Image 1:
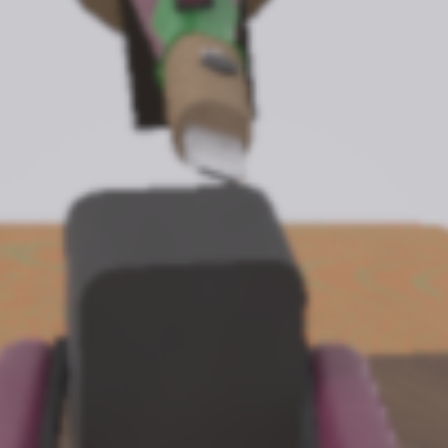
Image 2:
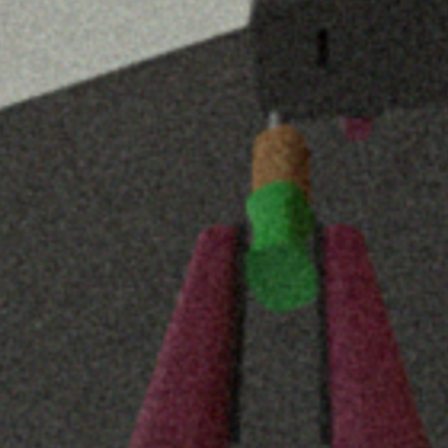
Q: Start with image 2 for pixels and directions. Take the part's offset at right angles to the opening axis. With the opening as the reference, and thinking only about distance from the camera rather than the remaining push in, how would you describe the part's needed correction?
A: Closer to the camera

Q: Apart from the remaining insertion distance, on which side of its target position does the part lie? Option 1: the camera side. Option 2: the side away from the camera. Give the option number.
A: 2

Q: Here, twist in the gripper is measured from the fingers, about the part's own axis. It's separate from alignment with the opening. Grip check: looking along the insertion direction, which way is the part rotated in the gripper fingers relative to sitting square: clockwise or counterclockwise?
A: Counterclockwise

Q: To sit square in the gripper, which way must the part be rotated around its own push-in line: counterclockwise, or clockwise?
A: It must be rotated clockwise, by 25 degrees.

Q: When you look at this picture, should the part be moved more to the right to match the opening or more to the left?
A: right

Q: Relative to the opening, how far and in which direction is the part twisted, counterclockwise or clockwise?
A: It's twisted 19° counterclockwise.

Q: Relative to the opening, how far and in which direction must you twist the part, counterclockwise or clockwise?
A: Twist it 19° clockwise.

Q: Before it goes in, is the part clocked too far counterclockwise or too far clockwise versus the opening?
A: counterclockwise

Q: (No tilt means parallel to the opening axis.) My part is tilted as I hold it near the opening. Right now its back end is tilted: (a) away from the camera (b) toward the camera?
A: a
